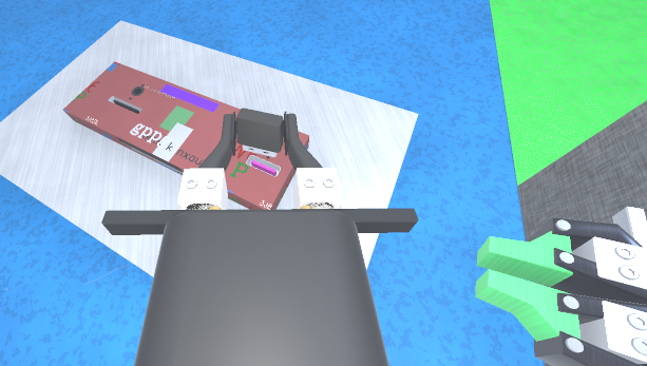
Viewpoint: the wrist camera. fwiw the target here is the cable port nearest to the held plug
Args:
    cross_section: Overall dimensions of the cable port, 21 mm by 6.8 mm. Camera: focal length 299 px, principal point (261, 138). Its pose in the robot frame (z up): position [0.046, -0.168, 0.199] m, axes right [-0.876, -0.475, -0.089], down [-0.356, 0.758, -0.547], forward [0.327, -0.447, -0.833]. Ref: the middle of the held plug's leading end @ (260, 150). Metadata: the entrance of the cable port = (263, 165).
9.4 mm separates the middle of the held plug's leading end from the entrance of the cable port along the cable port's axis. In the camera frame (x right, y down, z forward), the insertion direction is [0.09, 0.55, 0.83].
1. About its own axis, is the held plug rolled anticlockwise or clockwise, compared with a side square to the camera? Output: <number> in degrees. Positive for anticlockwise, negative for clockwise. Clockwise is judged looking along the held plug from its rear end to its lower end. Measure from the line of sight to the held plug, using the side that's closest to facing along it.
-17

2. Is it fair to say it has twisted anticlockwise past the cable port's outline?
Yes

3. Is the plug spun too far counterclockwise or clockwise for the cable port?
Counterclockwise

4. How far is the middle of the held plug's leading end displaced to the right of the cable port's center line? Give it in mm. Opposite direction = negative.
-0.2

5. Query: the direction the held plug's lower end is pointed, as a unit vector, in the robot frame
[0.00, 0.18, -0.98]

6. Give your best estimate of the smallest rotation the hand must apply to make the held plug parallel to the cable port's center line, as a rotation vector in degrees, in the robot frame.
[-10, 0, 0]

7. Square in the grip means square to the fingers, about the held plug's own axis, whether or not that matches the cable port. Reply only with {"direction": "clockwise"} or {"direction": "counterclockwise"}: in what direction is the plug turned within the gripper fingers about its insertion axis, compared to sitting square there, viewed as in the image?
{"direction": "clockwise"}

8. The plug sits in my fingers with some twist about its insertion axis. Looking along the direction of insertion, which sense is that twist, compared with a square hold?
Clockwise

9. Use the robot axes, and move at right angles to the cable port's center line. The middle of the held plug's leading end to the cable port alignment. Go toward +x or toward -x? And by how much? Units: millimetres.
3.4 mm -x

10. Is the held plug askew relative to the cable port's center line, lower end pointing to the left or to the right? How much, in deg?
6° left

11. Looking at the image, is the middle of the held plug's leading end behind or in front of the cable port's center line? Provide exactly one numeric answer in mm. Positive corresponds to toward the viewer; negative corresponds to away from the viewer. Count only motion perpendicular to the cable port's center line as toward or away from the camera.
-5.5

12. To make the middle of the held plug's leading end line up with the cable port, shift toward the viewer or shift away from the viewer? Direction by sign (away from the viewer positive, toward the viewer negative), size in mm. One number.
-5.5

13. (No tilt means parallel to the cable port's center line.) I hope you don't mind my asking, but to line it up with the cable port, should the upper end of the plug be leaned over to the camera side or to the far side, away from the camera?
Camera side

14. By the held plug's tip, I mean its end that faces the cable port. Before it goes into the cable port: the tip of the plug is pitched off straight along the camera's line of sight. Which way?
Toward the lens

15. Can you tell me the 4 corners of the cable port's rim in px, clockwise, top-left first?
(251, 154), (281, 167), (276, 176), (245, 163)

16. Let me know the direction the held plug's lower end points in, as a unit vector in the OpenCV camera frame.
[0.00, 0.67, 0.74]

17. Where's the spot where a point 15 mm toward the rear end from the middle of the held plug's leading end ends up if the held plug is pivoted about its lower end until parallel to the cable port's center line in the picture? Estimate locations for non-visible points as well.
(257, 136)

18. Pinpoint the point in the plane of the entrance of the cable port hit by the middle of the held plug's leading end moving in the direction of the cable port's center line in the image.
(261, 157)

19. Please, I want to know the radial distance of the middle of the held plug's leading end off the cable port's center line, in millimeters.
5.5
